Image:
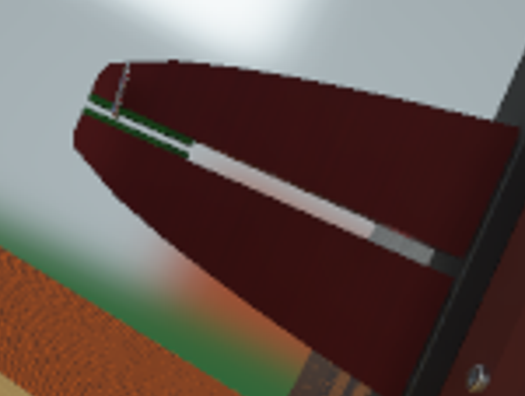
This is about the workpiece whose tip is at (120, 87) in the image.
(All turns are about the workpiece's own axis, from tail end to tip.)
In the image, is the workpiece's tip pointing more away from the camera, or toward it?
toward
